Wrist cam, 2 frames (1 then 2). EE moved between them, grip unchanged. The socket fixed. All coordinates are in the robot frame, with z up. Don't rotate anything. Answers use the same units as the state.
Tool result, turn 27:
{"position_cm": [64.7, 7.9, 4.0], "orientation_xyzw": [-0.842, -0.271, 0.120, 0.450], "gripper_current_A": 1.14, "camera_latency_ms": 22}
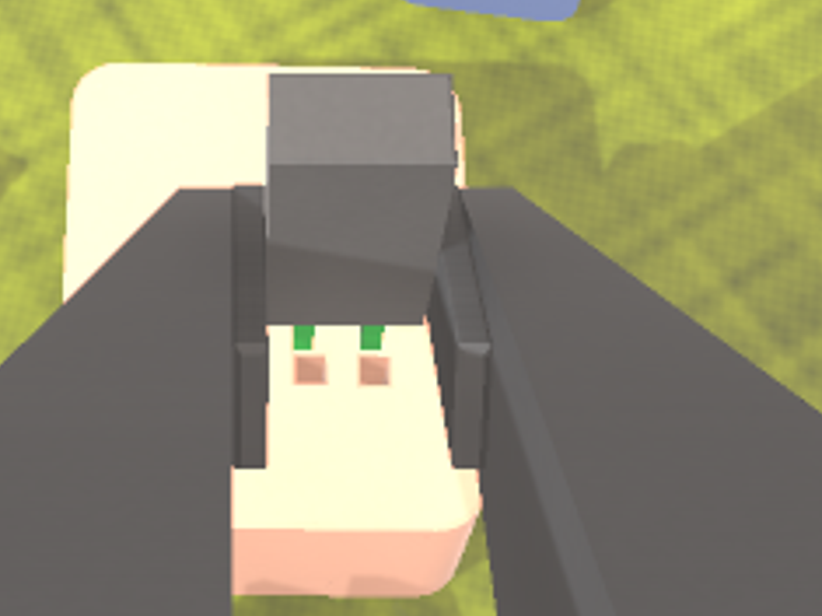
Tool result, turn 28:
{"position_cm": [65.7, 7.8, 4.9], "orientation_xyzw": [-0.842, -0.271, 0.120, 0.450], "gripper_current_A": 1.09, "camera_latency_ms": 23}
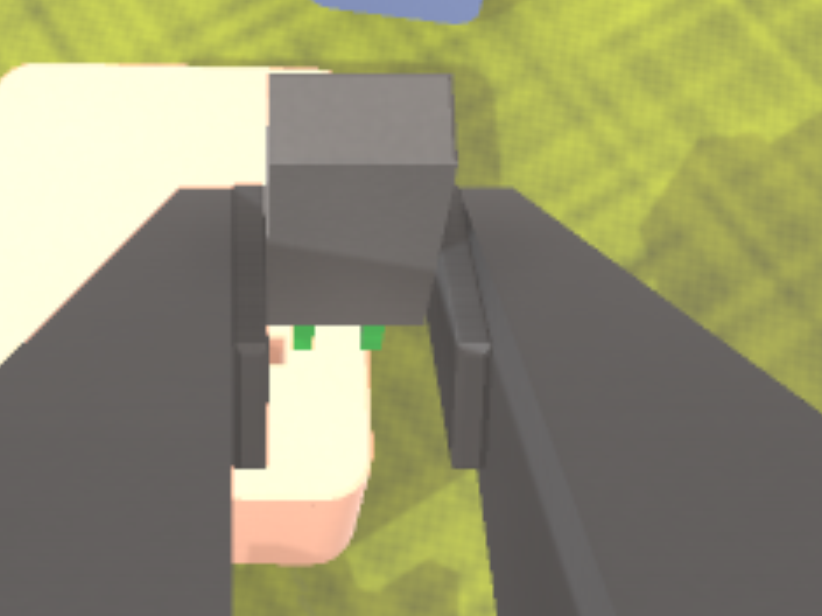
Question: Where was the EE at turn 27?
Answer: [64.7, 7.9, 4.0]
